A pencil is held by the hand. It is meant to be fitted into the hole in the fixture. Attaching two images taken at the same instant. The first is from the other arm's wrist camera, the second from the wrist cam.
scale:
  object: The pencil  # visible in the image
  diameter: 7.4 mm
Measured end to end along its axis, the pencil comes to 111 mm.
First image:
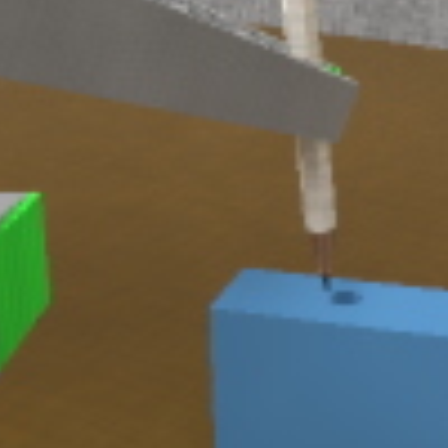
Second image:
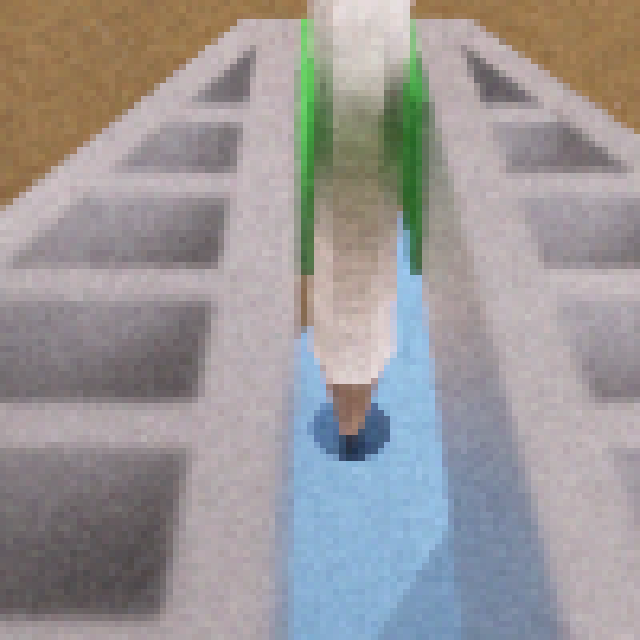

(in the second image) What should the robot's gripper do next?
Tilt the pencil's upper end 6° away from the viewer, pivoting on its leading end. Shift the pencil 4 mm away from the viewer. Then guide it straight in.
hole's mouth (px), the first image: [345, 298]
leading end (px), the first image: [327, 289]
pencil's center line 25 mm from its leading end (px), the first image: [316, 189]
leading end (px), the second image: [349, 447]
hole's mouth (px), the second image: [351, 428]
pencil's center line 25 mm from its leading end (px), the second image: [353, 294]
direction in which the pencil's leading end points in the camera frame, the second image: [0.00, 0.72, 0.69]
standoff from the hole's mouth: 3 mm
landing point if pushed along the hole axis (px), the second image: [349, 463]
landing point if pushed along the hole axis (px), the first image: [327, 299]
